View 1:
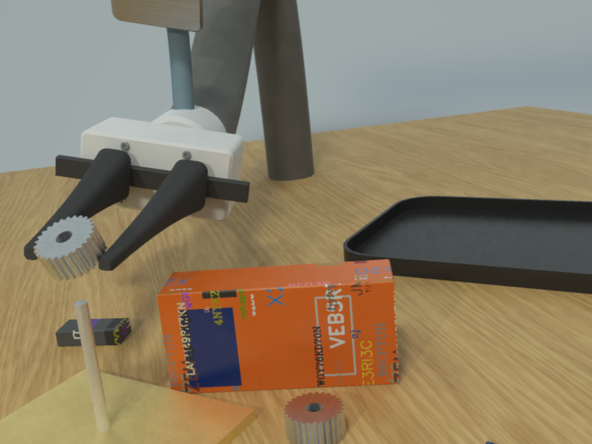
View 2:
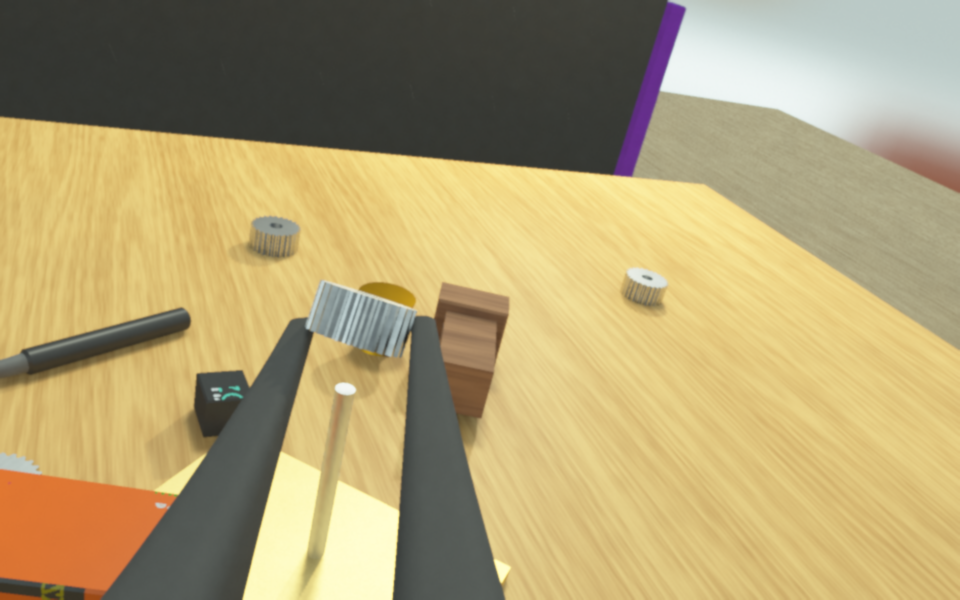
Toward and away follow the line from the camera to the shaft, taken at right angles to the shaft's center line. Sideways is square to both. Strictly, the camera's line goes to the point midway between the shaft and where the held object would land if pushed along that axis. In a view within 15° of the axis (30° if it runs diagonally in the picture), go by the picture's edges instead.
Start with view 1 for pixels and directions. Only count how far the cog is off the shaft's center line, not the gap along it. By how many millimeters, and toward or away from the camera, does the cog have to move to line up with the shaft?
4.3 mm toward the camera.
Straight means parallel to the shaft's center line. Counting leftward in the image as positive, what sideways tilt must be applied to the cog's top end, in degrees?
-17°
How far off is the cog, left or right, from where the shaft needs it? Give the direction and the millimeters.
1.8 mm right
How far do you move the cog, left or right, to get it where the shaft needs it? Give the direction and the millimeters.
1.8 mm left
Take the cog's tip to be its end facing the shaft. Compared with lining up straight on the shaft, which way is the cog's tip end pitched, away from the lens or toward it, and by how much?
Away from the lens, 21°
